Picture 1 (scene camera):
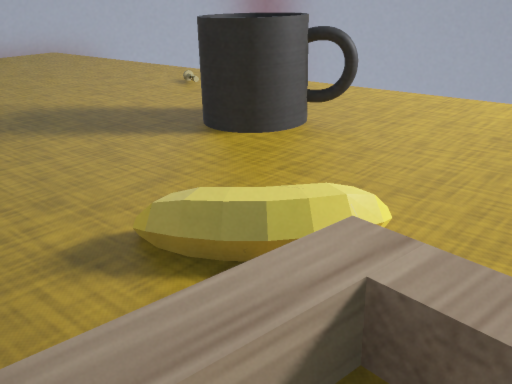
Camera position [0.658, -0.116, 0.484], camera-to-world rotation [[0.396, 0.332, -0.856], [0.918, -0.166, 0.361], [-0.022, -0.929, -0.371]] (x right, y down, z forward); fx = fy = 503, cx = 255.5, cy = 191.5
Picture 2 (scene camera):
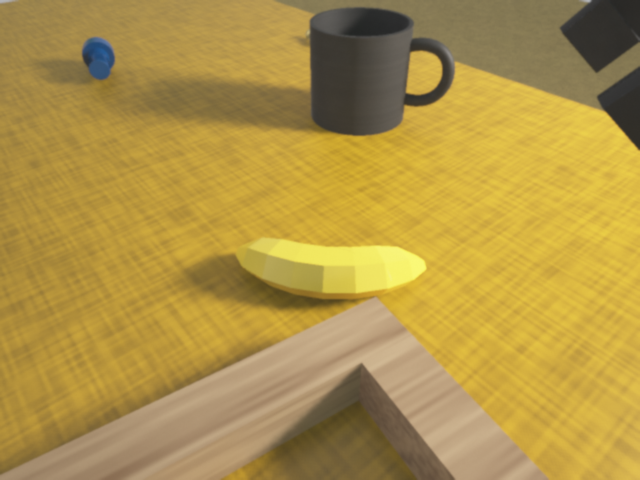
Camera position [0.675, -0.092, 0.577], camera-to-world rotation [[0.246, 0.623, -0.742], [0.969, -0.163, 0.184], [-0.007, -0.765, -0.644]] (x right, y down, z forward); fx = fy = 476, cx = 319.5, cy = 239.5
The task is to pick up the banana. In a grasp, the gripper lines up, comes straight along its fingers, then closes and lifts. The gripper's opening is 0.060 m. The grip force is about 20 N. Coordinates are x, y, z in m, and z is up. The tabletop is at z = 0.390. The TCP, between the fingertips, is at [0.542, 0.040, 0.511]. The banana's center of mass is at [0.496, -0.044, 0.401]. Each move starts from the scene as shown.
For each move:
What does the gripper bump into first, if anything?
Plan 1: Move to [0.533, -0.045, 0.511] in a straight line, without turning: Nothing
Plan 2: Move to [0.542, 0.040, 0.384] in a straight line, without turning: The table
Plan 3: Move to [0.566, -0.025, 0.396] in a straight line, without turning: The U-shaped block
